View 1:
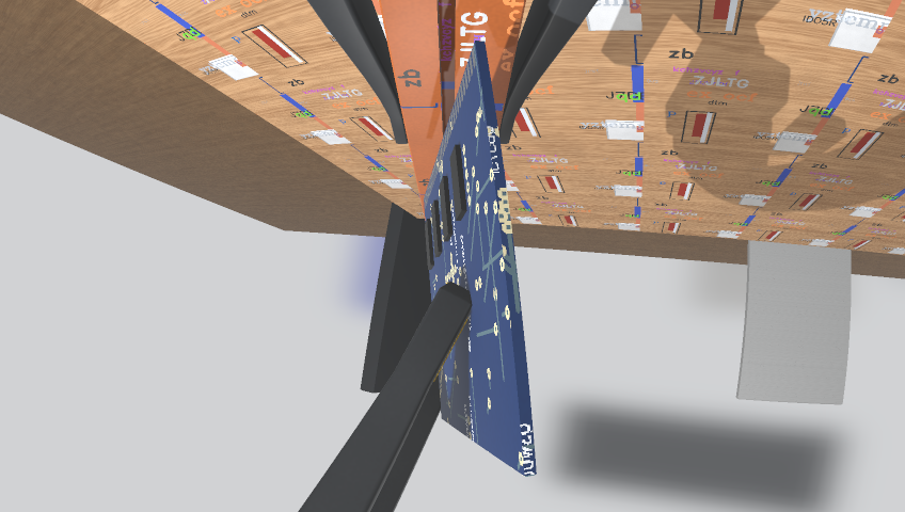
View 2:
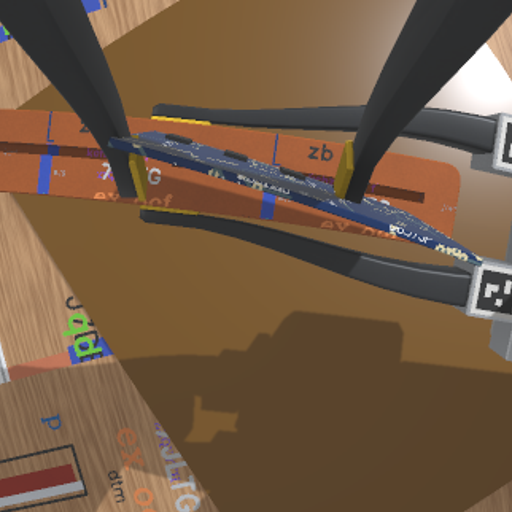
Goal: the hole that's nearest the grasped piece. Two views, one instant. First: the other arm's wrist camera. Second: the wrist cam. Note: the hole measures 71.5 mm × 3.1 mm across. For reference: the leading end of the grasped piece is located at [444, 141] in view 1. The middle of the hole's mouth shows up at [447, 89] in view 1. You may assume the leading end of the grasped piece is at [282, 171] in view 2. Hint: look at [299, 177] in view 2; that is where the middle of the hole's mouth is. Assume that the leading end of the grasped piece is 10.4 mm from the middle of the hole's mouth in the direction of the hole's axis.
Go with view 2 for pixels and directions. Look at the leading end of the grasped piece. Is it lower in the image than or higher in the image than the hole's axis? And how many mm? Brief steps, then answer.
Leading end at [282, 171], hole at [299, 177]
Gap along the axis ≈ 10.4 mm
Pushed straight in, it lands at [281, 172]
Its miss has a component of 4.8 px toward the top of the picture
Scale that way ≈ 3.56 px/mm
Offset = 4.8 / 3.56 = 1.3 mm
Final answer: higher, 1.3 mm
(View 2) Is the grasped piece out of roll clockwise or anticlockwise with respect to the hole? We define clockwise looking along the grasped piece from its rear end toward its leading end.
clockwise
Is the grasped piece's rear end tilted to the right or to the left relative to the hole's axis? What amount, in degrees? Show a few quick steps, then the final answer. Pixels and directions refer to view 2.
Leading end at [282, 171]
50 mm back along its center line: [297, 191]
If it were straight, that would be at [291, 168]
The difference has a component of 6.6 px to the right
At about 5.26 px/mm, that's 6.6 / 5.26 = 1.3 mm
Its rear end leans asin(1.3 / 50) = 1° that way, so its leading end points to the left
Final answer: right, 1°
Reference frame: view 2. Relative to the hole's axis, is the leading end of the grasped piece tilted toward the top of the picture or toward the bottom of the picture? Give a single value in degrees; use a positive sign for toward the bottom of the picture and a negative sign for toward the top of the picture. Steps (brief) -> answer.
Leading end at [282, 171]
50 mm back along its center line: [297, 191]
If it were straight, that would be at [291, 168]
The difference has a component of 23.5 px toward the bottom of the picture
At about 5.19 px/mm, that's 23.5 / 5.19 = 4.5 mm
Its rear end leans asin(4.5 / 50) = 5° that way, so its leading end points toward the top of the picture
Final answer: -5
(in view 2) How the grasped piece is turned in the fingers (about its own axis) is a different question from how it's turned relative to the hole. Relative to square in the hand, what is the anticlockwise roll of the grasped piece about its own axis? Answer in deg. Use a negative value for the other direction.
-16
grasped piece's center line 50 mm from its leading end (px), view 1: [465, 373]
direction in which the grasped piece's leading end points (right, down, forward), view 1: [-0.09, -0.97, 0.23]
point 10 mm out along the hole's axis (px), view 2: [301, 177]
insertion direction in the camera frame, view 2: [0.02, -0.29, 0.96]
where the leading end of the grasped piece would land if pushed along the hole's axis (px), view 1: [445, 101]
